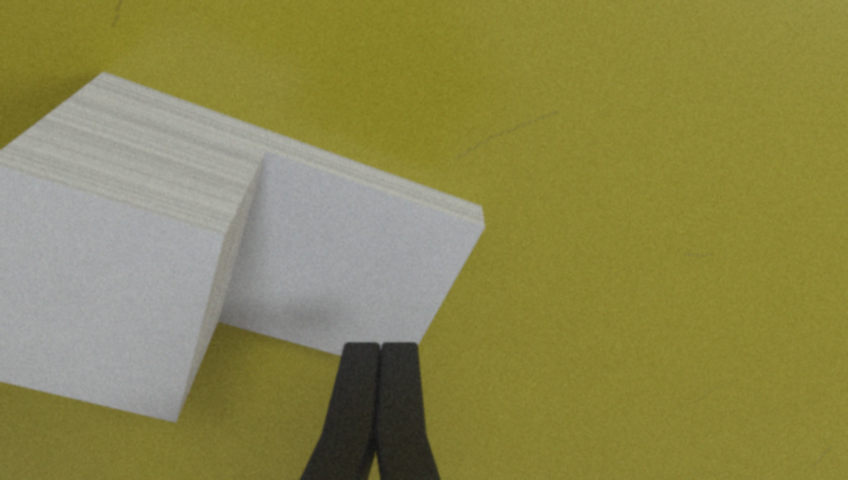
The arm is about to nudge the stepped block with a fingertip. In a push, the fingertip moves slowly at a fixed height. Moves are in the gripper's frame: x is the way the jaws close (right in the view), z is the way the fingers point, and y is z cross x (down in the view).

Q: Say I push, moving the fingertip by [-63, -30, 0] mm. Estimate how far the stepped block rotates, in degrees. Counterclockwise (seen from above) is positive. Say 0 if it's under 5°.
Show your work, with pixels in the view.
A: The push goes from [381, 356] to [94, 263].
In the view, it goes mostly left.
The center of mass is at [195, 253]. Projected to the push's height, it's at [176, 289].
The push's line passes through the center of mass.
Pushing left, through the center of mass, slides it with almost no turn.
Answer: 0

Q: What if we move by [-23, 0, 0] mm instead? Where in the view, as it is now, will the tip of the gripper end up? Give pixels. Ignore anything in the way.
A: [289, 357]

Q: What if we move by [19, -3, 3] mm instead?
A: [454, 339]

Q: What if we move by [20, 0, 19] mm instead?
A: [456, 305]

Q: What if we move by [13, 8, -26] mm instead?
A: [435, 466]
